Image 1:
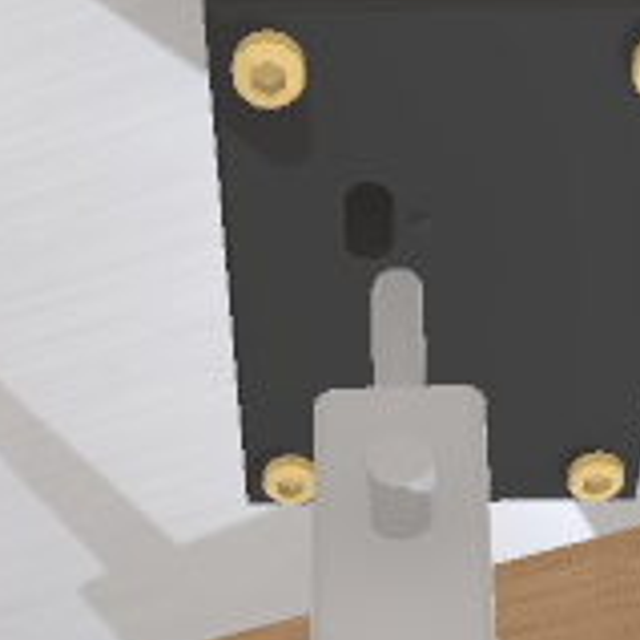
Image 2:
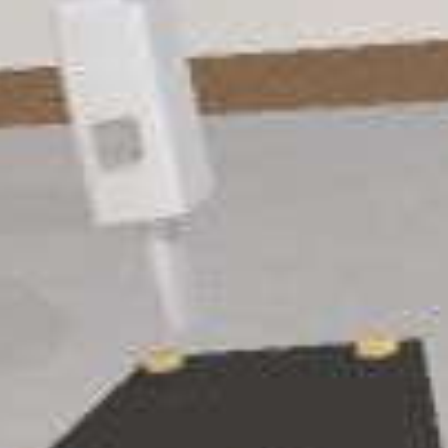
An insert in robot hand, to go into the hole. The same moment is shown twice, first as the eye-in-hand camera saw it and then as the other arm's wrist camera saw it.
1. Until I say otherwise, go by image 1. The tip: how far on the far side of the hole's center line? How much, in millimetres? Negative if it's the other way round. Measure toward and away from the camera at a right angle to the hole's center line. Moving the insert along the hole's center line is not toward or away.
-0.6
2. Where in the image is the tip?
[398, 304]
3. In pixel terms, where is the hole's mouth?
[368, 223]
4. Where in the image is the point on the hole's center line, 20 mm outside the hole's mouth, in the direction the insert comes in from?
[370, 374]
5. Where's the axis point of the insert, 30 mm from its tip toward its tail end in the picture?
[401, 554]
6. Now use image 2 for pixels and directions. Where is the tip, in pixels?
[180, 324]
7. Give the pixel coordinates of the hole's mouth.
[178, 400]
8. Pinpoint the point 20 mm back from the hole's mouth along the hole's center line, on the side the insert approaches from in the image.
[151, 275]
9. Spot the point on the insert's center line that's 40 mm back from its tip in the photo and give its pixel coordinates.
[123, 65]
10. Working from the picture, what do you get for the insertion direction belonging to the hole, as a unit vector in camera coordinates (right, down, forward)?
[0.22, 0.96, 0.20]
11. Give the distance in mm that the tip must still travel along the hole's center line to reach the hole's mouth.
11.8 mm
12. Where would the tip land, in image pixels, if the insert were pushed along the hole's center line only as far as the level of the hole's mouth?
[195, 397]
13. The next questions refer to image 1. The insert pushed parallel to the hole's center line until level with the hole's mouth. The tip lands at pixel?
[395, 218]
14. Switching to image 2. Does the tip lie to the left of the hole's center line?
No
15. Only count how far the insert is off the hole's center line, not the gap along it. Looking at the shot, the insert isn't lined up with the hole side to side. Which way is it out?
Right
